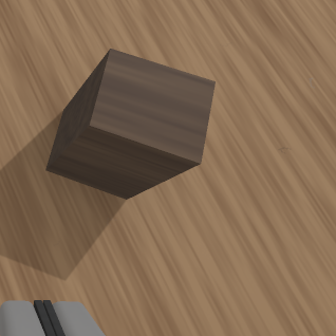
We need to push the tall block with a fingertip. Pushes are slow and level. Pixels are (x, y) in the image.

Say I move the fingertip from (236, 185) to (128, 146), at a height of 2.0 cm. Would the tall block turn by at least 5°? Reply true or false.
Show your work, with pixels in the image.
In the image, it goes mostly left.
The center of mass is at (119, 131). Projected to the push's height, it's at (109, 140).
The push's line passes through the center of mass.
Pushing left, through the center of mass, slides it with almost no turn.
Answer: false
